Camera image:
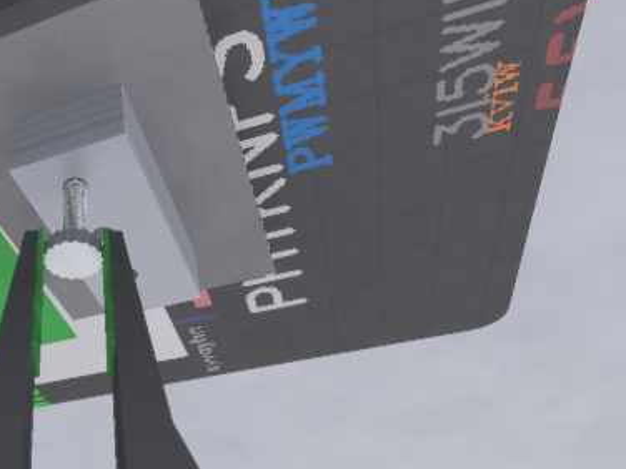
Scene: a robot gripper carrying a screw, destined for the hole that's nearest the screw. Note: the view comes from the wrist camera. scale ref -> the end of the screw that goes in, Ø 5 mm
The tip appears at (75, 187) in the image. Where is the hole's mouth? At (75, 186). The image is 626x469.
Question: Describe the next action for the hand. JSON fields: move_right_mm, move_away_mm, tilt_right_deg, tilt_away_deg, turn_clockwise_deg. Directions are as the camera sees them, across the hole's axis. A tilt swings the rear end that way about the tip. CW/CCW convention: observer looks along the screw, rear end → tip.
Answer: {"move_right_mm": 0.0, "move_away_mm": -0.2, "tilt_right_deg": 1, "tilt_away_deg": 0, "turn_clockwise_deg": 0}
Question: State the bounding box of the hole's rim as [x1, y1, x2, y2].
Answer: [62, 177, 87, 195]
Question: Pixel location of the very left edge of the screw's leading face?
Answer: (64, 187)
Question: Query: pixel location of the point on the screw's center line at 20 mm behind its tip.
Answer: (73, 259)
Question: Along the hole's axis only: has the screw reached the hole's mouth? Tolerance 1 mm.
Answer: yes
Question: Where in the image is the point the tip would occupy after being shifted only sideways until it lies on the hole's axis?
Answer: (75, 187)
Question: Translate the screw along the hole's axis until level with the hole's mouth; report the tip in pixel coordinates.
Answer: (75, 187)
